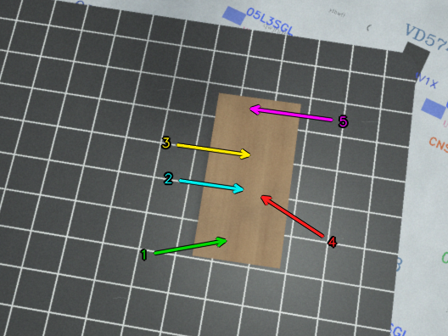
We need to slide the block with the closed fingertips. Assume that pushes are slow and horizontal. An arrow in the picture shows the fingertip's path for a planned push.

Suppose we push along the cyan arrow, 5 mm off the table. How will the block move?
It slides along with almost no turn.
